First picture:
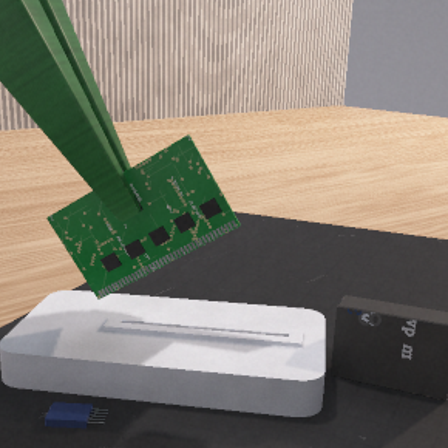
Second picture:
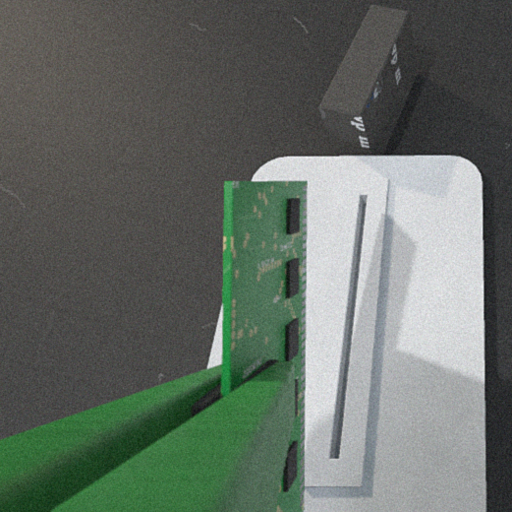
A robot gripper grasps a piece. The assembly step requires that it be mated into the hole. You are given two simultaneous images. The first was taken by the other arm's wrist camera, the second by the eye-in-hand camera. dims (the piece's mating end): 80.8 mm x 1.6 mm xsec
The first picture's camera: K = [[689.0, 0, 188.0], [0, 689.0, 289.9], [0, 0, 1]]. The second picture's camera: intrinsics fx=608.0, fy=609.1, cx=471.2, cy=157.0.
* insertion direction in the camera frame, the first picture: [-0.01, 0.94, 0.35]
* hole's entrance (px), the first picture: (202, 328)
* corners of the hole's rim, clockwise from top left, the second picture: (359, 196), (367, 196), (339, 454), (329, 454)

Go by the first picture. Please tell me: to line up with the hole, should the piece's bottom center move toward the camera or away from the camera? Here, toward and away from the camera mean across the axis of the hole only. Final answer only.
toward

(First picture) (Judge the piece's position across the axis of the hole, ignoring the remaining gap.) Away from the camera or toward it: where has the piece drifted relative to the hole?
Away from it
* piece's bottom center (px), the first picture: (166, 264)
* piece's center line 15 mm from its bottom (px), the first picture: (150, 237)
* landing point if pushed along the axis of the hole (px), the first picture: (166, 321)
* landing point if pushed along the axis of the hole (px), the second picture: (327, 373)

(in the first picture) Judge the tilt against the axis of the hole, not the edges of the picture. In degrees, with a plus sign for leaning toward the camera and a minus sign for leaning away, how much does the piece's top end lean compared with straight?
-6°
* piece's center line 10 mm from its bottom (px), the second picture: (290, 354)

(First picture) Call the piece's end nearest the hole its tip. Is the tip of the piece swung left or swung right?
It's swung right.

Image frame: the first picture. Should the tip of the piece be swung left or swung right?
It should be swung left.
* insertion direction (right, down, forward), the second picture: [0.01, 0.55, 0.83]
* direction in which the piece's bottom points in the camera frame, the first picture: [0.50, 0.84, 0.22]
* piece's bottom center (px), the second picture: (302, 343)
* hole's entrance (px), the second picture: (350, 310)
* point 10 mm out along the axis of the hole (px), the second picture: (344, 298)

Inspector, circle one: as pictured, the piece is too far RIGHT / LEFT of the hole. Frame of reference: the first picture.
Left

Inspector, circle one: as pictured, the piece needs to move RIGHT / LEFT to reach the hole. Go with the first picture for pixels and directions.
Right
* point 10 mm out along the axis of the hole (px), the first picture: (203, 308)

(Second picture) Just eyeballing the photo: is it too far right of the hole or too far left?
It's too far left.

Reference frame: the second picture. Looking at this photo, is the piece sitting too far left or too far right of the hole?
It's sitting too far left.
